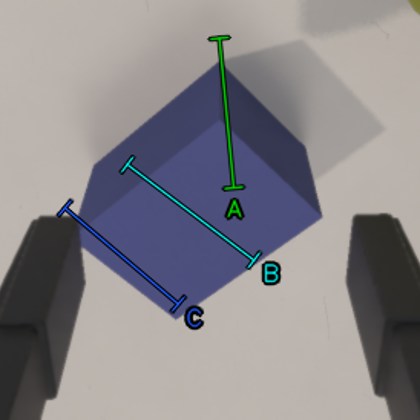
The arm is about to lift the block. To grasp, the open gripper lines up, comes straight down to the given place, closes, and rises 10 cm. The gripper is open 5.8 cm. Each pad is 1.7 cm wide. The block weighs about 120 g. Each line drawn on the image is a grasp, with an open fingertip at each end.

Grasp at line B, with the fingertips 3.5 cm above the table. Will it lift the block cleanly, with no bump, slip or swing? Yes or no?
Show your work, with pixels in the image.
Open fingertips: [127, 164] and [254, 260]
Way in: clear.
The fingers overlap it by 0.7 cm from their tips.
Width at the pads: 5.0 cm
Once gripped, the pads press on it head-on.
Weight: about 120 g
Center of mass: [197, 189], 0.1 cm horizontally from the middle of where it's gripped
The pads can hold that.
Answer: Yes
